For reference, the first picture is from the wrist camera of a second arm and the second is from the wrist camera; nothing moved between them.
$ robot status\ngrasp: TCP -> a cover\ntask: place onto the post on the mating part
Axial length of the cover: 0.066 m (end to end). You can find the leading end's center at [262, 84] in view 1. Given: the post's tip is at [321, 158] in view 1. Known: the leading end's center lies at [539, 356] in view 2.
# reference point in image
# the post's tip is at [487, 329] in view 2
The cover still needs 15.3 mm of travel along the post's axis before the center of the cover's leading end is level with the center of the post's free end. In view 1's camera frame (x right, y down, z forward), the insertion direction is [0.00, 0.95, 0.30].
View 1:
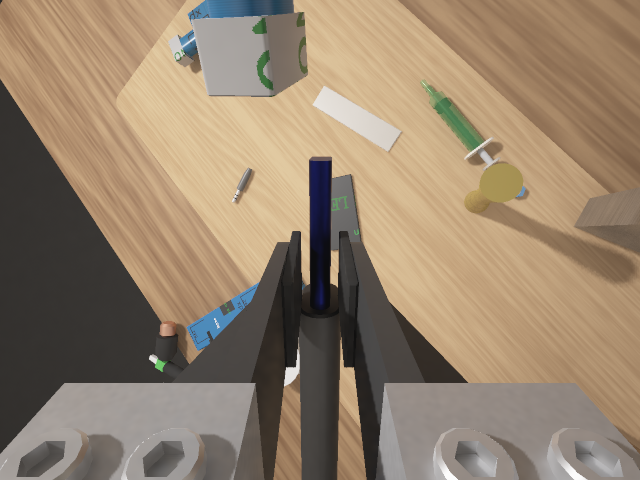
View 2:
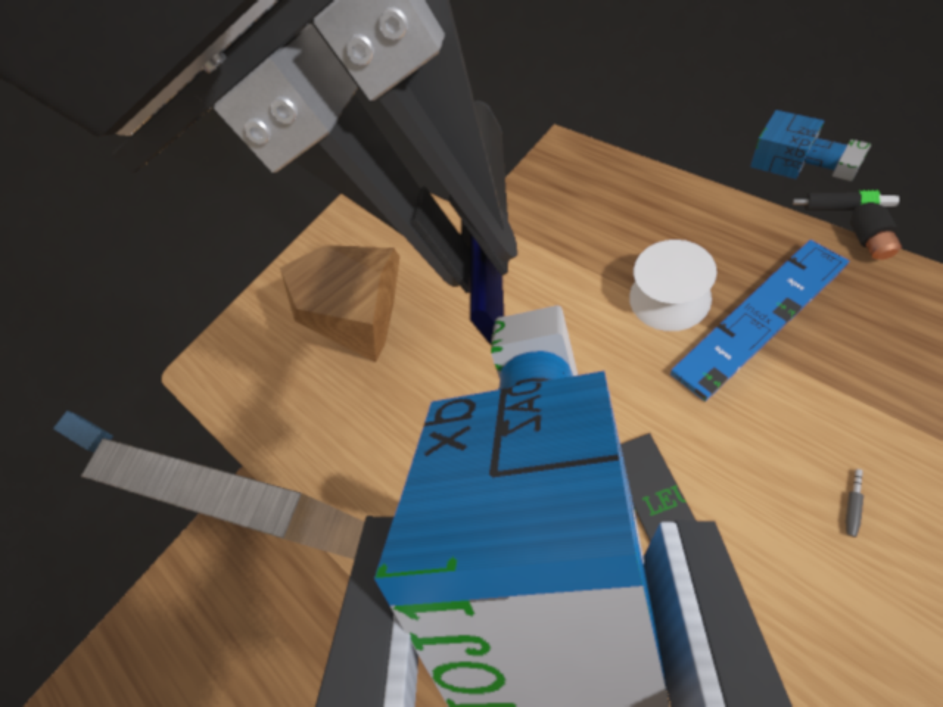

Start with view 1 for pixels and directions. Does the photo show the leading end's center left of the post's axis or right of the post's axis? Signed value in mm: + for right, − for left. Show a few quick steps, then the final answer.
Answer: Leading end at [262, 84], post at [321, 158]
Gap along the axis ≈ 15.3 mm
Pushed straight on, it lands at [265, 158]
Its miss has a component of 55.4 px left
Scale that way ≈ 4.41 px/mm
Offset = 55.4 / 4.41 = 12.6 mm
So: -12.6

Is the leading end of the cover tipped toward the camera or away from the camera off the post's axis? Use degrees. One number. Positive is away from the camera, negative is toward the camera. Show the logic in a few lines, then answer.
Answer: If it were straight, the cover would be seen about 97° from end-on
It's seen about 80° from end-on
Its rear end leans 97 - 80 = 17° toward the camera, so its leading end points away from the camera
So: 17

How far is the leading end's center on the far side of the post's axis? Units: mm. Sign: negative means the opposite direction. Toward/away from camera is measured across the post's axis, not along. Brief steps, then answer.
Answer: View 1: leading end at [262, 84], post at [321, 158]
View 2: leading end at [539, 356], post at [487, 329]
Let g be the gap along the axis, d the offset away from view 1's camera, and s the offset to the right in view 1
s ≈ -12.6 mm
In view 1 it looks 15.3 mm out along the axis: 1.0 g + 0.08 d + 0.01 s = 15.3
In view 2 it looks 11.2 mm across the axis (right is positive): 0.58 d - 0.82 s = 11.2
Solving: g = 15.3 mm, d = 1.5 mm
So: 1.5

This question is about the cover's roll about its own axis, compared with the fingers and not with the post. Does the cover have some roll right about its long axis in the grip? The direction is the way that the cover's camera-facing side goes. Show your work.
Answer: Across its leading end, its midline runs from [232, 84] to [294, 84]
Square in the fingers, that would run from [237, 83] to [289, 86]
So it's rolled about 17° right
So: yes

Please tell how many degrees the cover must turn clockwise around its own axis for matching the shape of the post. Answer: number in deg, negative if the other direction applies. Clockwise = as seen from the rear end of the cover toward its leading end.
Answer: -13

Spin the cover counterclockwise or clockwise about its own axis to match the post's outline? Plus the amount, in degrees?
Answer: counterclockwise, 13 deg

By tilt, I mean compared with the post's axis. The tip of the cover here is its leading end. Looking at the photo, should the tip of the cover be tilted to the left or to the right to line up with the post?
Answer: To the left.

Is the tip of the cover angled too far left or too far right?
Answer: Too far right
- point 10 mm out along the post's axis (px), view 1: [321, 111]
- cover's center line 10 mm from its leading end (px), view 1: [255, 30]
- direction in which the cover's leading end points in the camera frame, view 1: [0.04, 0.82, 0.57]
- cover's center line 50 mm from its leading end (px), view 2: [534, 541]
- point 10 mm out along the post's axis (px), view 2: [488, 358]
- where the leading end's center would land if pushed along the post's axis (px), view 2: [534, 310]

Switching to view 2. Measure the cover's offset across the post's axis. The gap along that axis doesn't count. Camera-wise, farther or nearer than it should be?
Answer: Nearer

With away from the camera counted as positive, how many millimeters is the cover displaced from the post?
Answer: -5.2 mm
